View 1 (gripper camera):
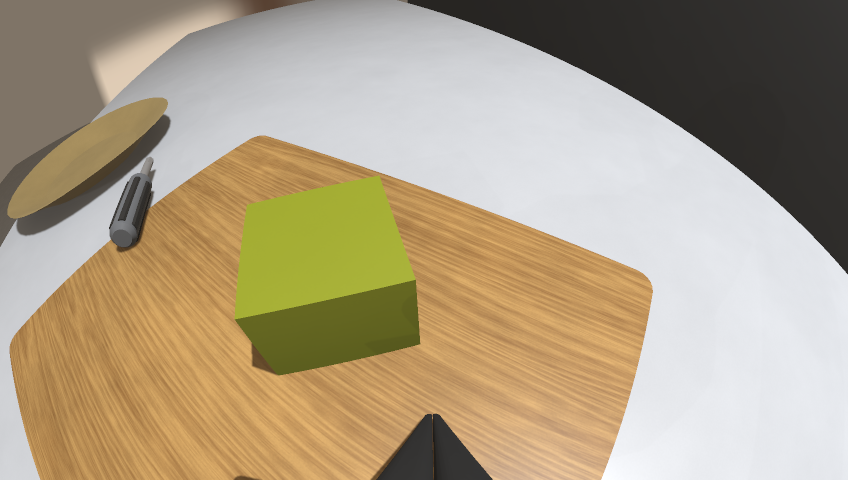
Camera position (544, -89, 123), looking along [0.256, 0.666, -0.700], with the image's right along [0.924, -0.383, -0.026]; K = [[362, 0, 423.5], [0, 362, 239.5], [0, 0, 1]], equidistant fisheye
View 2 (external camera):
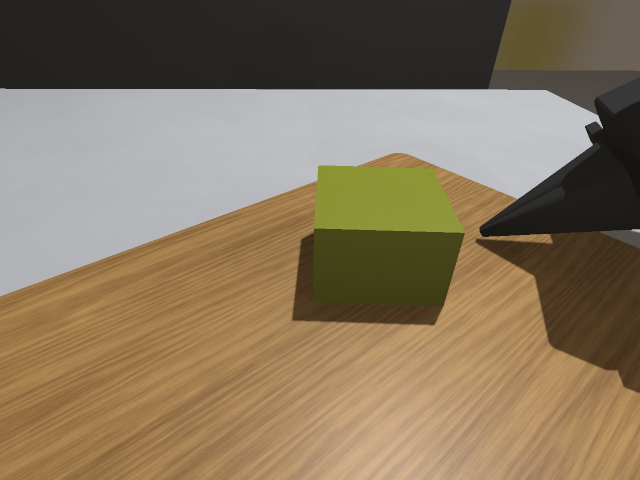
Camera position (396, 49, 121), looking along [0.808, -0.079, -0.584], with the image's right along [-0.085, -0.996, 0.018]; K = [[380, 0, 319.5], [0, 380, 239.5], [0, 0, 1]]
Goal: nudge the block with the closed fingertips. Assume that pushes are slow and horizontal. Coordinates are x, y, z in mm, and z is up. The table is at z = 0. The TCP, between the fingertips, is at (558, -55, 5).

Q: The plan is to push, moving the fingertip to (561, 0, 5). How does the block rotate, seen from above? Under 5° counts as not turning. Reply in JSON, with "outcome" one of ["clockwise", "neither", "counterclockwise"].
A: {"outcome": "counterclockwise"}
